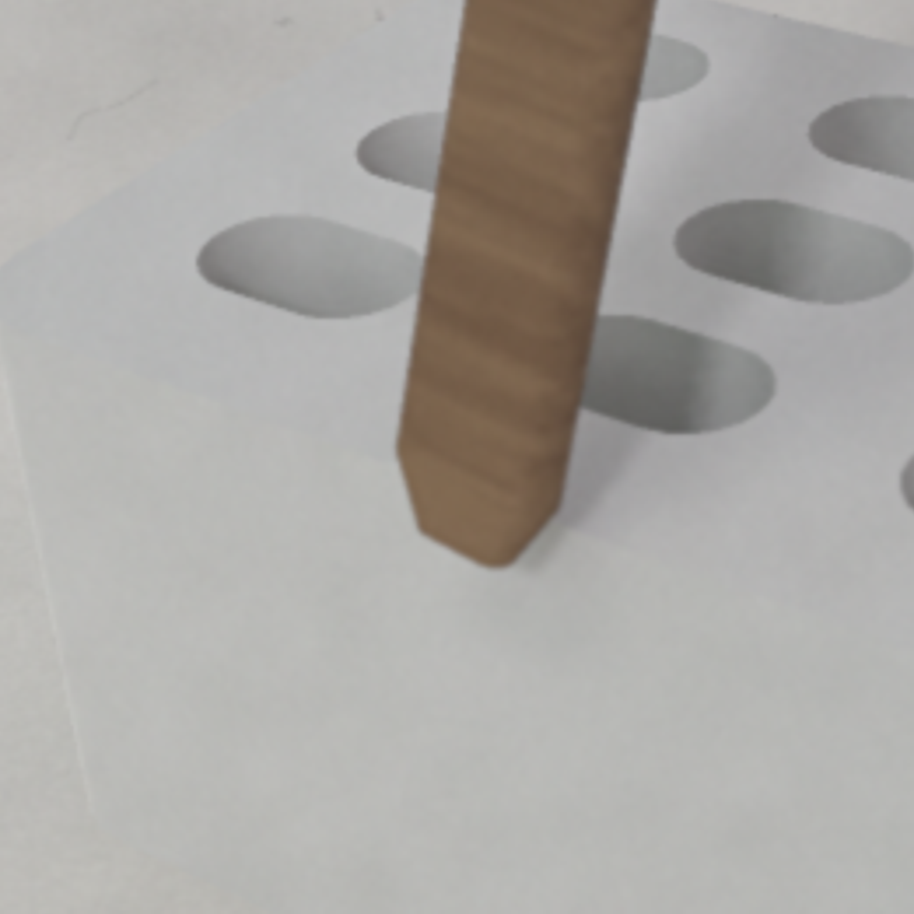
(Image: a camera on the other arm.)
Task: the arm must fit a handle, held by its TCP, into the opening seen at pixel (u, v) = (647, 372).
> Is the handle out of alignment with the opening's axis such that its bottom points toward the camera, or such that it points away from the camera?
toward
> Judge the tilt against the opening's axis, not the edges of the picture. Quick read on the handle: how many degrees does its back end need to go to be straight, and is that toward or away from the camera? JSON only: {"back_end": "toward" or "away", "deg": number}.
{"back_end": "toward", "deg": 4}
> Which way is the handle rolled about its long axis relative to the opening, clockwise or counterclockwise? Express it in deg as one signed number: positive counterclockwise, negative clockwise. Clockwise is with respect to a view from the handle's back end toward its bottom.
-1
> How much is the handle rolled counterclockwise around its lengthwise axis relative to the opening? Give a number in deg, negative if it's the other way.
-1
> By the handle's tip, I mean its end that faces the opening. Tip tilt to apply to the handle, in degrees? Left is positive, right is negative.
-13°
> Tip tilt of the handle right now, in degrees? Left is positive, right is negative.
+13°
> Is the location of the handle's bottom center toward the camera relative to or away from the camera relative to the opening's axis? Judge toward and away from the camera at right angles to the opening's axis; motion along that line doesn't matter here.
toward
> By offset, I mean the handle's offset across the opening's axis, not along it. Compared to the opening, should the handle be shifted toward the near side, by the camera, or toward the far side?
Toward the far side, 16 mm.
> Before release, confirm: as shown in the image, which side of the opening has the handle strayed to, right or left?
Left
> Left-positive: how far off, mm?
10 mm
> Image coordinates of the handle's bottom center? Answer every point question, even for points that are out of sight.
[466, 542]
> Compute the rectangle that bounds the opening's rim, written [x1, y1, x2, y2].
[521, 315, 776, 433]
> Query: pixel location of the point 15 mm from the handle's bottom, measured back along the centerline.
[511, 281]
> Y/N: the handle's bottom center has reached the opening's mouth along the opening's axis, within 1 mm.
yes
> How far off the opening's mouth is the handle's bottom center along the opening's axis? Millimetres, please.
1 mm
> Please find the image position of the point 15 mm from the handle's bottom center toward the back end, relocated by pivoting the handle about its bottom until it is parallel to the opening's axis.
[441, 290]
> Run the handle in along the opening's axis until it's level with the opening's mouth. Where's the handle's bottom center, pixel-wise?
[467, 552]
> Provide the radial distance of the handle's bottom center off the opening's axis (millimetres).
19 mm
